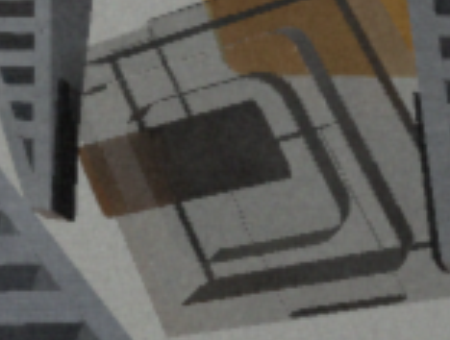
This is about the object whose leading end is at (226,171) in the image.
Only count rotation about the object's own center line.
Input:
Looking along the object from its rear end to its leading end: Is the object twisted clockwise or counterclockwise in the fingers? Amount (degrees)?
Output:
Clockwise, 19 degrees

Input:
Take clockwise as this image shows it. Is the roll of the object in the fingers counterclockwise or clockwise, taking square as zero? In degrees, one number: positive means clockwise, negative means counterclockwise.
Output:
-19
